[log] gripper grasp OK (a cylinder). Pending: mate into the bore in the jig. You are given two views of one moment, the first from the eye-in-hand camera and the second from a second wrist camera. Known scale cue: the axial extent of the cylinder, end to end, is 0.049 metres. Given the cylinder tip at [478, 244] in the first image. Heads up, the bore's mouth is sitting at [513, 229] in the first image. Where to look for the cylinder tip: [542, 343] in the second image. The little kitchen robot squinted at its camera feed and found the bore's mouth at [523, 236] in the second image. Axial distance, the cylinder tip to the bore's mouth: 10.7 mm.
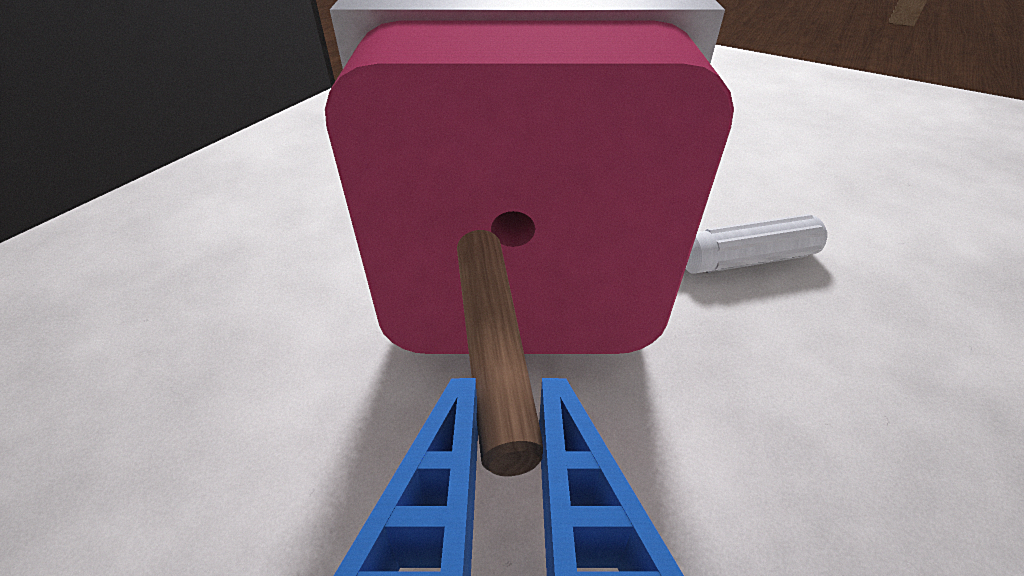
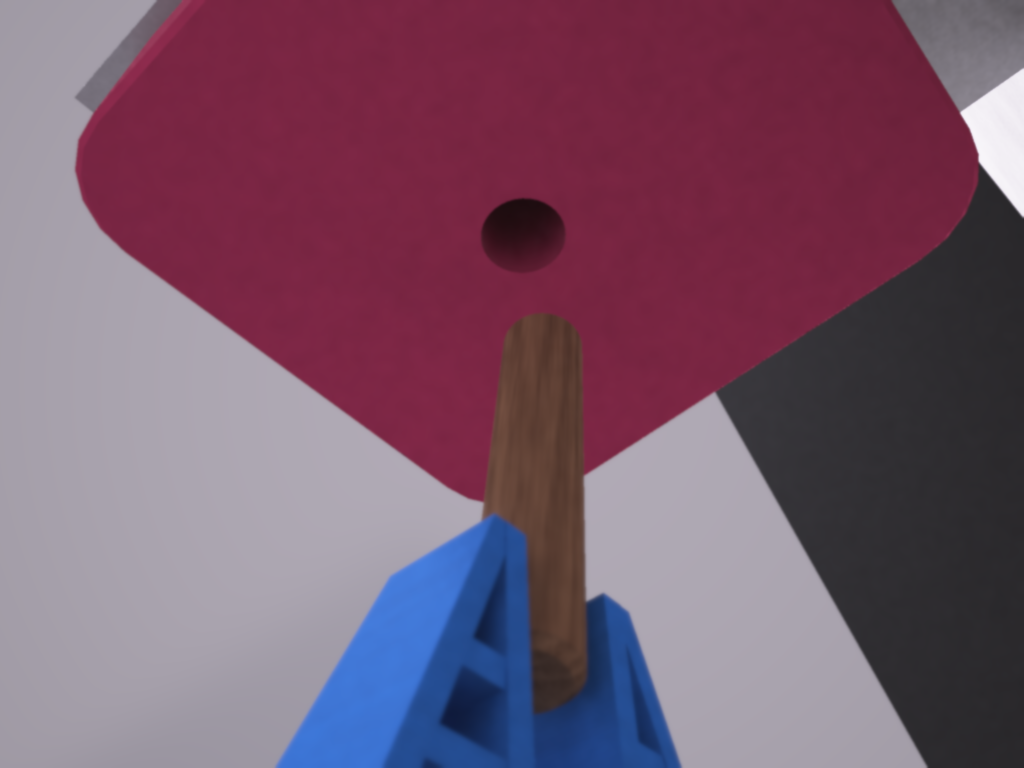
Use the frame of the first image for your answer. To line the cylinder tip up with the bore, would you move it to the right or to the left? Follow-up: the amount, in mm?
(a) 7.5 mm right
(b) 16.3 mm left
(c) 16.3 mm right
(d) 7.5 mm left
a

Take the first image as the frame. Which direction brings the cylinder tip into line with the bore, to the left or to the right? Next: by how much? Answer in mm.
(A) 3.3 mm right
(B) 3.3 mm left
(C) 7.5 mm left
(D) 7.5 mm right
D

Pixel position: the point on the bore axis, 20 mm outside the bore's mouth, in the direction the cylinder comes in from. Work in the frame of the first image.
[513, 289]

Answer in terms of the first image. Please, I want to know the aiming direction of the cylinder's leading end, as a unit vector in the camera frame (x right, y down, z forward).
[-0.15, -0.69, 0.71]

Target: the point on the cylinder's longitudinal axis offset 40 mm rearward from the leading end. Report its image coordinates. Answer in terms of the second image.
[529, 588]

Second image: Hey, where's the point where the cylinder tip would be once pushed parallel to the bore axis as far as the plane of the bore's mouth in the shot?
[537, 293]

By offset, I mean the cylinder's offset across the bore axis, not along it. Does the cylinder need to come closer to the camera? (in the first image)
No.

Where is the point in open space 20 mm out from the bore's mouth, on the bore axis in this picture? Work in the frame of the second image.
[532, 333]

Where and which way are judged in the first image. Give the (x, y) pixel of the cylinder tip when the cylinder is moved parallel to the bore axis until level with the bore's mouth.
[480, 214]

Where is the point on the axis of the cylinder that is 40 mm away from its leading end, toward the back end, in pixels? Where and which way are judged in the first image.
[505, 406]
